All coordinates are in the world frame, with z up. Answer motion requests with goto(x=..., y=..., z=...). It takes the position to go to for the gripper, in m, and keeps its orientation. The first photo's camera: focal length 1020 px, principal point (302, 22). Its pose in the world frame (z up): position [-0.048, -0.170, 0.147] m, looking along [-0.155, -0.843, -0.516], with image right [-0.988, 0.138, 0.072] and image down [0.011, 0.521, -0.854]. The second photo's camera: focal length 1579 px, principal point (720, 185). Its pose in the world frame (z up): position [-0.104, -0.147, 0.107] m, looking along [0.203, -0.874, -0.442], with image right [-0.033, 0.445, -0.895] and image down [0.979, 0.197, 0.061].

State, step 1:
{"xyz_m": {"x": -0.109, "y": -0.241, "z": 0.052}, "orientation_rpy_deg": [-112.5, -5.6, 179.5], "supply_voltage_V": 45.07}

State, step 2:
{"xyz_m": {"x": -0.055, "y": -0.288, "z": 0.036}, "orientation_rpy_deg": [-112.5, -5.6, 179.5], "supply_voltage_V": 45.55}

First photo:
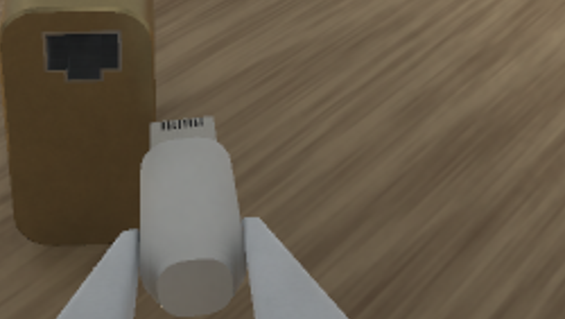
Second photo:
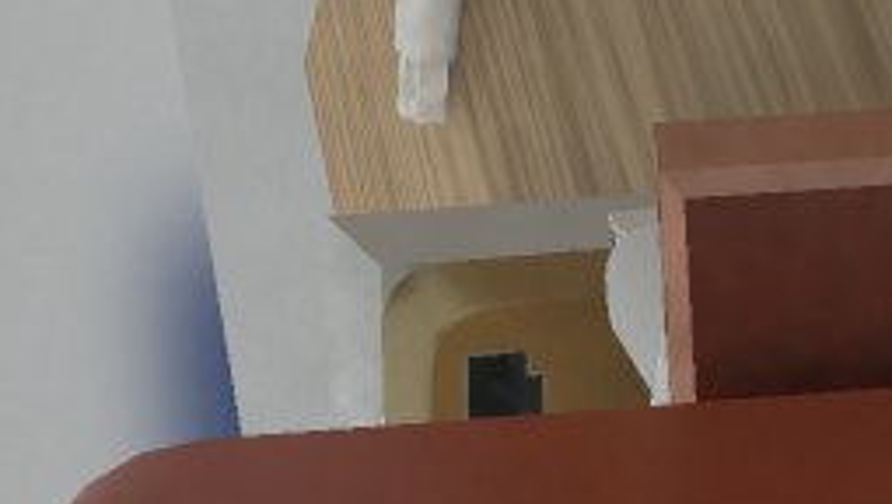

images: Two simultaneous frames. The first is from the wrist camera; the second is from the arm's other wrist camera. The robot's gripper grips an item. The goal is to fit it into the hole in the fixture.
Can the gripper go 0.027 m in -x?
goto(x=-0.082, y=-0.288, z=0.036)
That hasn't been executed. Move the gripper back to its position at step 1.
goto(x=-0.109, y=-0.241, z=0.052)
